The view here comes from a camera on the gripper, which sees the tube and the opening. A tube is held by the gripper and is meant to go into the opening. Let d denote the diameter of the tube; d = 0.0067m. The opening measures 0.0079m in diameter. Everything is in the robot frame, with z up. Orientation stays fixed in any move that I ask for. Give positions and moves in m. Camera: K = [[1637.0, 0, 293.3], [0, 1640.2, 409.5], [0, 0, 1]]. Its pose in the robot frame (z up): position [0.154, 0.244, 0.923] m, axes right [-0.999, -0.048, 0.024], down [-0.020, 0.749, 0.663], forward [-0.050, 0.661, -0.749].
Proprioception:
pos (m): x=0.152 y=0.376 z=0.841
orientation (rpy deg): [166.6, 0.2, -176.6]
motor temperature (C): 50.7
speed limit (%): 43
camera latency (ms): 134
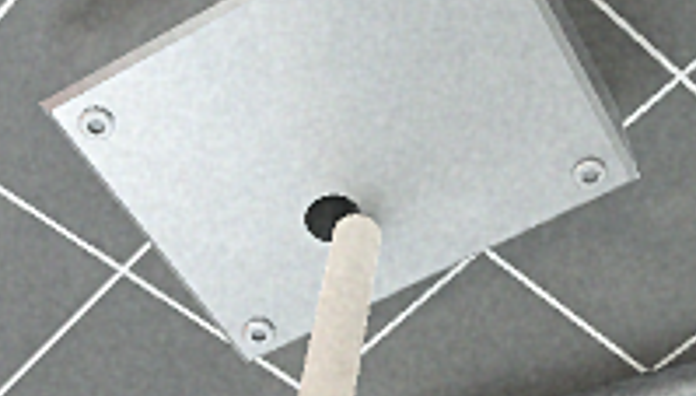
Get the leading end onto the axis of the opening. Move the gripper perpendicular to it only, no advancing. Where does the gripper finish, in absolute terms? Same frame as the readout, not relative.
x=0.156 y=0.374 z=0.841
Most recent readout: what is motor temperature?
50.7 C
